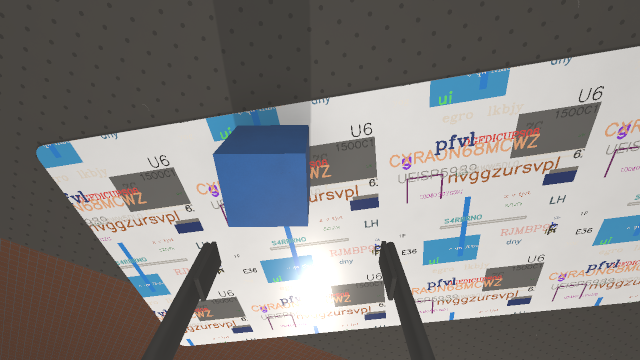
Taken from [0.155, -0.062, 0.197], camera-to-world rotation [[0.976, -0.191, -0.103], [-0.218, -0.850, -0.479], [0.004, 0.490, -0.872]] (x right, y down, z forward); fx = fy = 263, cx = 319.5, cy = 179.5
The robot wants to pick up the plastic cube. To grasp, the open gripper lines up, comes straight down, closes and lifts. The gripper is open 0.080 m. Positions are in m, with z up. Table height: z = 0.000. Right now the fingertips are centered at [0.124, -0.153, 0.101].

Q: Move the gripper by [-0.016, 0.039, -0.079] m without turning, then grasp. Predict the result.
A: It's held firmly, and lifts cleanly.

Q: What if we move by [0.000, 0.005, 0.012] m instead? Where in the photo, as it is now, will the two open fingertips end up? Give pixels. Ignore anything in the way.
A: [205, 262] and [383, 262]

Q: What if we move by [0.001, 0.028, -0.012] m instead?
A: [205, 193] and [370, 192]

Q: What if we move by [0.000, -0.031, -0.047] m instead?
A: [258, 235] and [371, 234]
